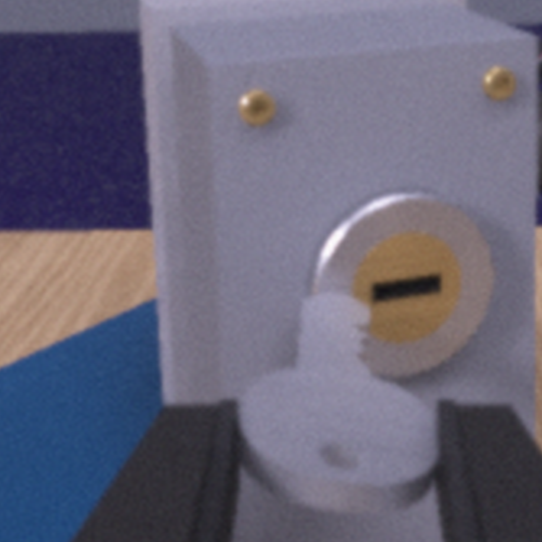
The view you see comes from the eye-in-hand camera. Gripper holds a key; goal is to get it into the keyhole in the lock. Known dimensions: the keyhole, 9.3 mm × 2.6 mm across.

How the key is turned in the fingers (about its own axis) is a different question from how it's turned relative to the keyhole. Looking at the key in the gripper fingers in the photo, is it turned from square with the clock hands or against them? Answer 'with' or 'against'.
with
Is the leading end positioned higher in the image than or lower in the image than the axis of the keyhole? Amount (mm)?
0 mm
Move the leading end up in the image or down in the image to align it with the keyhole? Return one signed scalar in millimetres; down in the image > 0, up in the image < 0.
0
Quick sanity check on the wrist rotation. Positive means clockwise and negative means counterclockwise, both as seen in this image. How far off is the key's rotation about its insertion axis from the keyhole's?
10°
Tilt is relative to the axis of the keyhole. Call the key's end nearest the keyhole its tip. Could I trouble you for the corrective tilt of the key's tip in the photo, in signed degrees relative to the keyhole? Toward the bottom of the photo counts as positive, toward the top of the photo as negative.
+3°
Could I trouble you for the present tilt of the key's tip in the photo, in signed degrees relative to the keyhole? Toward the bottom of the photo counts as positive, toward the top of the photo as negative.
-3°
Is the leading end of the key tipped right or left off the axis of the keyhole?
right
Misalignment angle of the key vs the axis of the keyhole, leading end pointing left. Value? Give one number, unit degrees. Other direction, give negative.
-17
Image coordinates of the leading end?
(337, 301)
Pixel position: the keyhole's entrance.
(407, 288)
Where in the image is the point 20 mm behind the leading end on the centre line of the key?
(337, 385)
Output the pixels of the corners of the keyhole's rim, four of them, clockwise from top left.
(371, 283), (441, 272), (441, 292), (372, 303)
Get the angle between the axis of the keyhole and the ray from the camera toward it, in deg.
30°
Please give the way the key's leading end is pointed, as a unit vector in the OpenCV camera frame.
[0.00, -0.22, 0.97]
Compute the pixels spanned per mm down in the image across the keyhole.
7.6
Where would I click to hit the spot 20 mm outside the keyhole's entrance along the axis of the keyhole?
(471, 357)
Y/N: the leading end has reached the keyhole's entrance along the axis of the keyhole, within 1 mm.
yes
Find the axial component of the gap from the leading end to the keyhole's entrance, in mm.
1 mm
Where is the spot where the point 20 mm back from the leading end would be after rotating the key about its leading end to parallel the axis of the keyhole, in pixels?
(392, 374)
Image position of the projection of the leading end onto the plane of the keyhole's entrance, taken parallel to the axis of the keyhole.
(336, 299)
